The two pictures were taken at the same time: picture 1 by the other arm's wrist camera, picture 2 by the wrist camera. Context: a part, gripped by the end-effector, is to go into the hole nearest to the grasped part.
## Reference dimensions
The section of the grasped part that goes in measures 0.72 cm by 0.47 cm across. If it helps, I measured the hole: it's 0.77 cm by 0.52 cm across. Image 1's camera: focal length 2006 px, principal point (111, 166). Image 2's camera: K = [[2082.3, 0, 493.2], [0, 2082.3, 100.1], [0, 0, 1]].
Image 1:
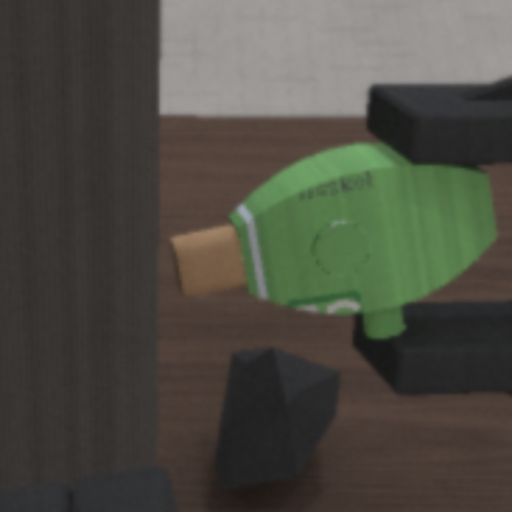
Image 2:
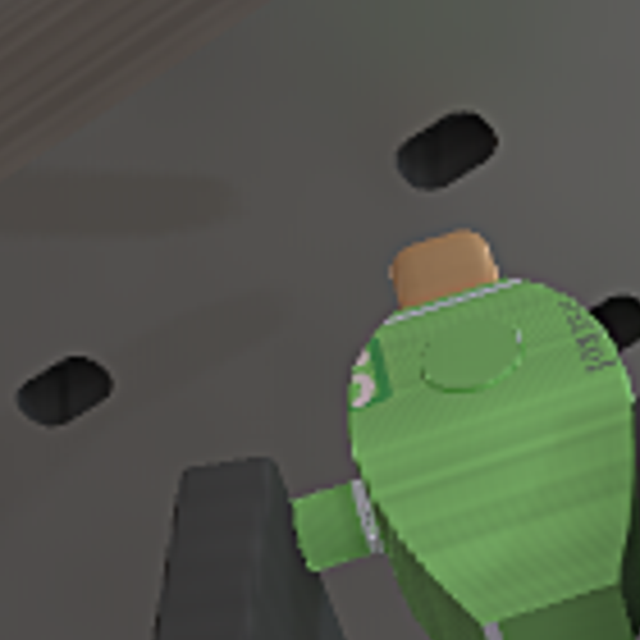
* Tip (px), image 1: (176, 268)
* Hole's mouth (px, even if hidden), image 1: (127, 269)
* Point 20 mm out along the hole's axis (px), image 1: (299, 249)
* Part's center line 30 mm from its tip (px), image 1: (424, 213)
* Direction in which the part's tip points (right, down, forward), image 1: [-0.97, 0.21, -0.09]
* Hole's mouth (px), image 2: (446, 151)
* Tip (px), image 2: (440, 263)
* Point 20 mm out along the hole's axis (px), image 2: (470, 324)
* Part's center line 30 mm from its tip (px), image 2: (530, 545)
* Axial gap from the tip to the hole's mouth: 6.5 mm
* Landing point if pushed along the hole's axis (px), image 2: (433, 210)
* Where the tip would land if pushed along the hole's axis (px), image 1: (122, 275)
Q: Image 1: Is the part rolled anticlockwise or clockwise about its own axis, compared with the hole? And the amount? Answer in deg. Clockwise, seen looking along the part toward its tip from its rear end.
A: Clockwise, 21.9 degrees
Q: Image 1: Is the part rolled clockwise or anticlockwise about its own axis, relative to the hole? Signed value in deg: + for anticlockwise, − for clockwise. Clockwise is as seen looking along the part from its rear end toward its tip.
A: -21.9
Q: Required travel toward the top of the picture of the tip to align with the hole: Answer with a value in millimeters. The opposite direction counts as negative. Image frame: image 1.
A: 0.5
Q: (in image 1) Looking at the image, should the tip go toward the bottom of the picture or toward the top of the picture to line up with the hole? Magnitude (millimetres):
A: Up, 0.5 mm
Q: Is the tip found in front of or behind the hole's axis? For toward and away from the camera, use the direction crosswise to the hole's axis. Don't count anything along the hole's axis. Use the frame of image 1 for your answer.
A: Behind
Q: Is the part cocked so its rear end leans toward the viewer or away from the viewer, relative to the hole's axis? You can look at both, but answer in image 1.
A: Toward
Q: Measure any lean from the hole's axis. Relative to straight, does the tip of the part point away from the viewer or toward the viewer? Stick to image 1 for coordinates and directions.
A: away
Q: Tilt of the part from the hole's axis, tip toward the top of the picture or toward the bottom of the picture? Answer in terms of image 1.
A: Down
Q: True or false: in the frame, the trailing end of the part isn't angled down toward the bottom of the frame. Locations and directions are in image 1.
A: True
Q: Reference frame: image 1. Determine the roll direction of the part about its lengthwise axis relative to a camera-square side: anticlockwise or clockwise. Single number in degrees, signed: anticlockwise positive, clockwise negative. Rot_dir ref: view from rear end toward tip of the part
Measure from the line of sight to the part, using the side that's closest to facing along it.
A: 18.5
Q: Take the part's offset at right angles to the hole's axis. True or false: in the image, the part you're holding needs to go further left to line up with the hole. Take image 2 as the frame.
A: False
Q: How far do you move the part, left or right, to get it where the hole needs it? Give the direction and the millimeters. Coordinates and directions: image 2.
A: 1.5 mm right
